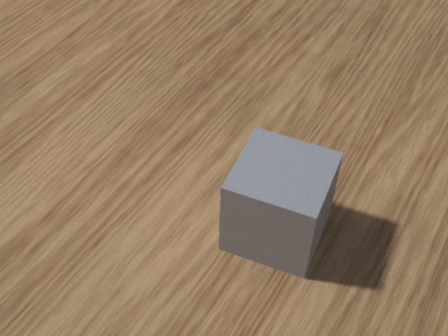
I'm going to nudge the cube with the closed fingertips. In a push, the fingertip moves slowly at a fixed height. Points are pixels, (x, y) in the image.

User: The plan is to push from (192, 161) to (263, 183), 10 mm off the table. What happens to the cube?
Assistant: It slides, and turns clockwise by about 25° (seen from above).
